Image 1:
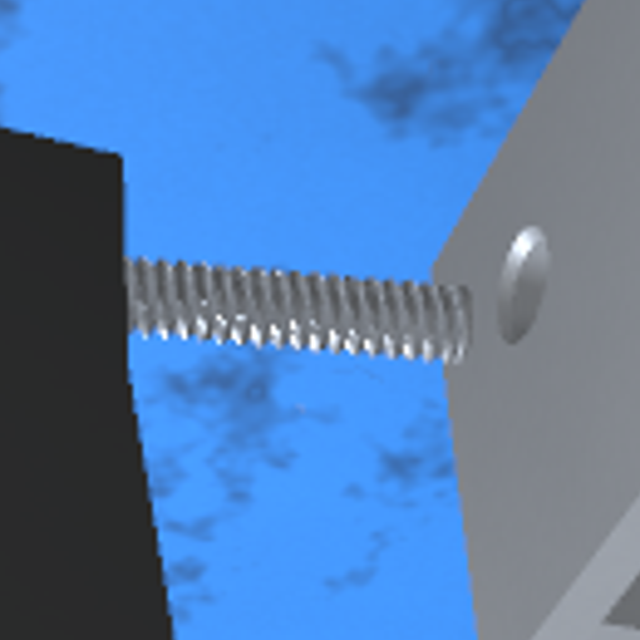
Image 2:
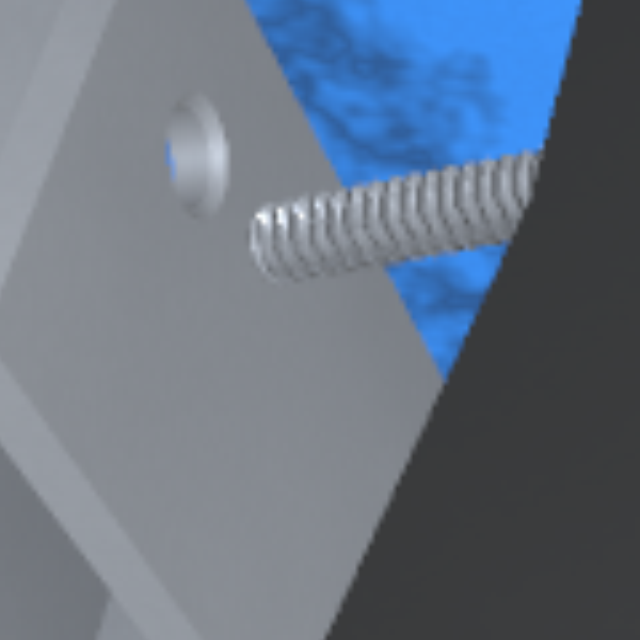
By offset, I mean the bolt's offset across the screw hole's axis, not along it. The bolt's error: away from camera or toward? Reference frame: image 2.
Toward the camera.

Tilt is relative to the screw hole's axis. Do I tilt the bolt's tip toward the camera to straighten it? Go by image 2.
Yes.

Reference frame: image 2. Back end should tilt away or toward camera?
away

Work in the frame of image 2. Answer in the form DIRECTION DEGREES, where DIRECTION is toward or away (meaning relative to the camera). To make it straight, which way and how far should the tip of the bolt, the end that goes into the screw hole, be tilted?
toward 7

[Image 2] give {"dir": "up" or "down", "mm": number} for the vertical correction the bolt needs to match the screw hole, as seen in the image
{"dir": "up", "mm": 6}

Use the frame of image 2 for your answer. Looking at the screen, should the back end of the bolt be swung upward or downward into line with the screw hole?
downward

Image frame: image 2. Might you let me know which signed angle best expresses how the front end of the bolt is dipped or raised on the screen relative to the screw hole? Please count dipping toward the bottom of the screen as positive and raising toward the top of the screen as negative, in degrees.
+5°
